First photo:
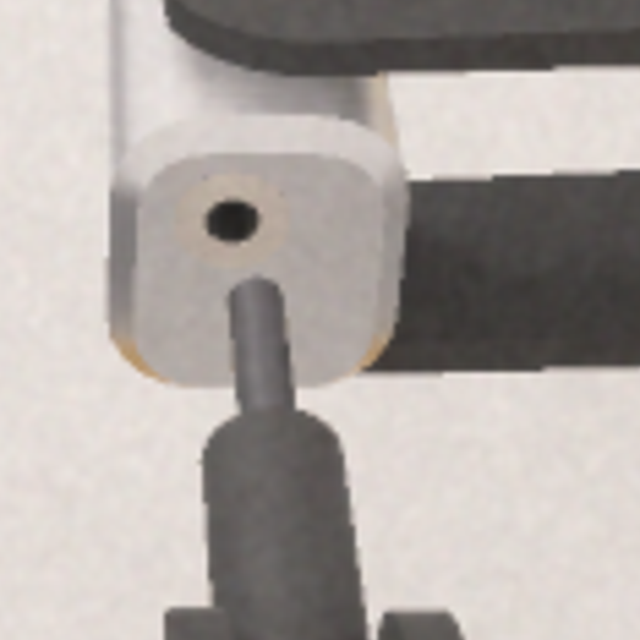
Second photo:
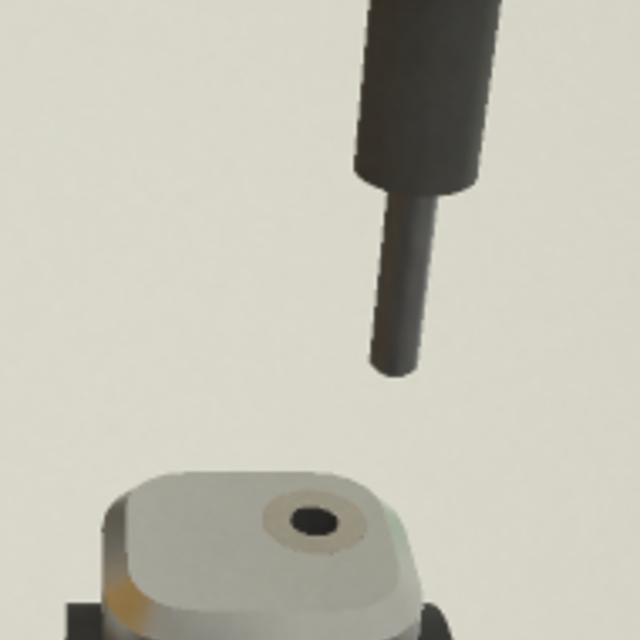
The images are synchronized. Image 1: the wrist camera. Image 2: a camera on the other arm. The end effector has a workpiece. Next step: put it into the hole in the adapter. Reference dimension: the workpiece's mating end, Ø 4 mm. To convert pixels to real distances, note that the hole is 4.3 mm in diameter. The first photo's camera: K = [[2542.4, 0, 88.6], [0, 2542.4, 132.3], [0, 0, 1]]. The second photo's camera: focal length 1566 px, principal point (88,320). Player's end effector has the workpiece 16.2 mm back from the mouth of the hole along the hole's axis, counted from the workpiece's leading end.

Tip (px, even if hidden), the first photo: (254,294)
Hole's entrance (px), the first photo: (232,221)
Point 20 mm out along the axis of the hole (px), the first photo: (248,385)
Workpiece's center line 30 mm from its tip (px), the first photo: (285,589)
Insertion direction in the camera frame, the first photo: [-0.01, -0.56, 0.83]
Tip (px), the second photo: (392,368)
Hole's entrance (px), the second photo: (314,521)
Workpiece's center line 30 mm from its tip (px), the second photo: (432,21)
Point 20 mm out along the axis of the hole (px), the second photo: (331,326)
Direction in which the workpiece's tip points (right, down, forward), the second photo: [0.00, 0.87, 0.50]
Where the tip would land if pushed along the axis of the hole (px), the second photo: (374,524)
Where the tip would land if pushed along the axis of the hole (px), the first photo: (241,166)
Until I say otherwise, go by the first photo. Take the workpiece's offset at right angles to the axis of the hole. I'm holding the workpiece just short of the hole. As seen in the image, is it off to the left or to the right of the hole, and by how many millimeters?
To the right, 1 mm
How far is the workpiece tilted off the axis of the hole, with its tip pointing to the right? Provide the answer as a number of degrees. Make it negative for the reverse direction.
0
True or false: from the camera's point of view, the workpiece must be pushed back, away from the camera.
True
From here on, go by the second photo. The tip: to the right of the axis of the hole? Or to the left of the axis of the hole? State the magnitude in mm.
Right, 5 mm
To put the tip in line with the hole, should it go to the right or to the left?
Left
